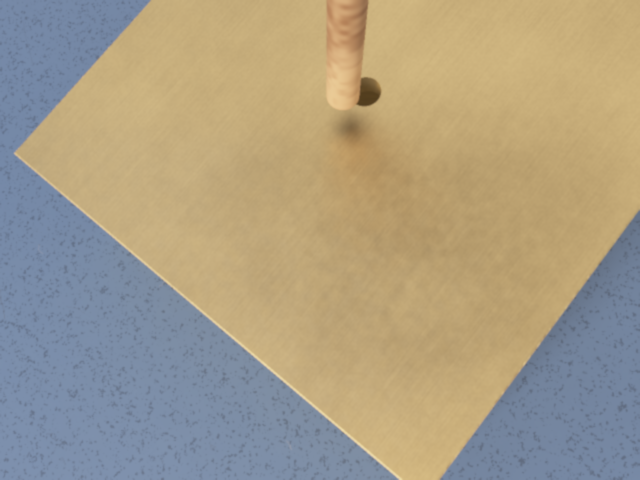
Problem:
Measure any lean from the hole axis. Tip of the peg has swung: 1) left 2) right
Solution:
1
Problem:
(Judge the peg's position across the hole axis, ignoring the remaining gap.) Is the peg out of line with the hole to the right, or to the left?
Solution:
left
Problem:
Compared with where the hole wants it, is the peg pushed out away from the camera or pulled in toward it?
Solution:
Pulled in
